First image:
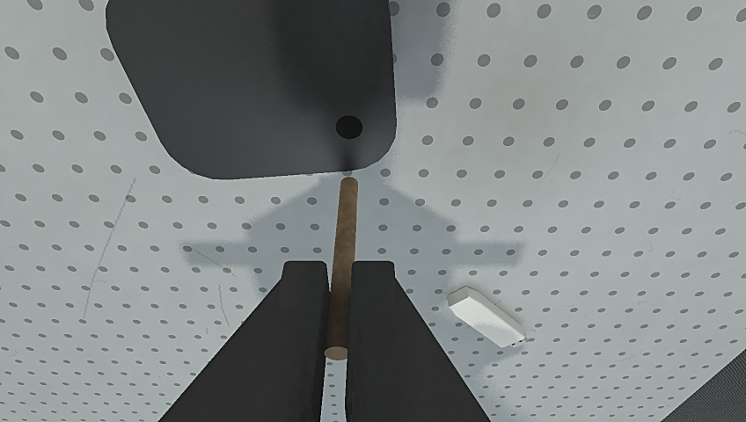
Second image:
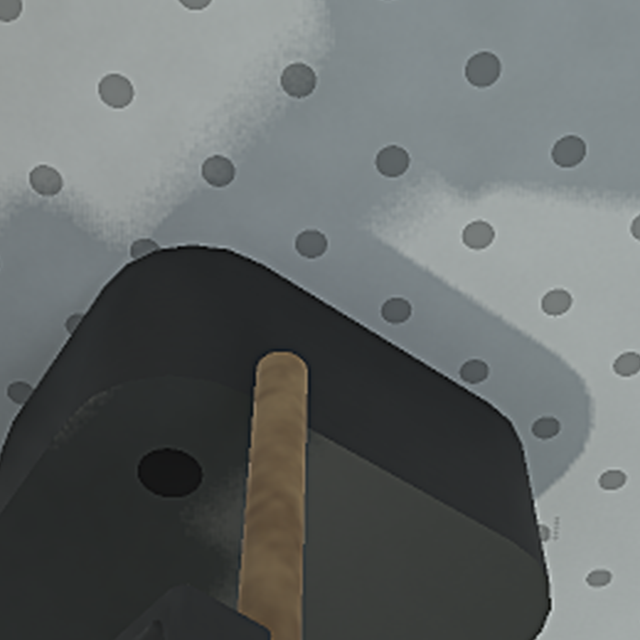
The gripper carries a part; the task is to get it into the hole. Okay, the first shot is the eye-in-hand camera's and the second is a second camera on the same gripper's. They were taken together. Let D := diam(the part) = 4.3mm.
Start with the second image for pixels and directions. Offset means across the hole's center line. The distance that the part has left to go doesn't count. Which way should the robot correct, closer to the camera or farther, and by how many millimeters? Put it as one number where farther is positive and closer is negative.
+12.8 mm

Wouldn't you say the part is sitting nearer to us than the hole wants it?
Yes
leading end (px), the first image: (349, 183)
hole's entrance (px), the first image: (349, 127)
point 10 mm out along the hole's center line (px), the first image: (347, 153)
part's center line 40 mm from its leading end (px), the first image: (339, 327)
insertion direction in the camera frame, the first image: [0.00, -0.66, 0.75]
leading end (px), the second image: (282, 372)
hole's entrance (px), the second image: (170, 473)
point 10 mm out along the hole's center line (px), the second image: (157, 550)
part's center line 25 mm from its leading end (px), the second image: (270, 588)
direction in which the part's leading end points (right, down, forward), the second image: [0.00, -0.66, 0.75]
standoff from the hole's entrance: 0.2 mm
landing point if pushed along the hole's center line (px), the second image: (282, 371)
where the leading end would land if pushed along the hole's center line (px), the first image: (349, 183)
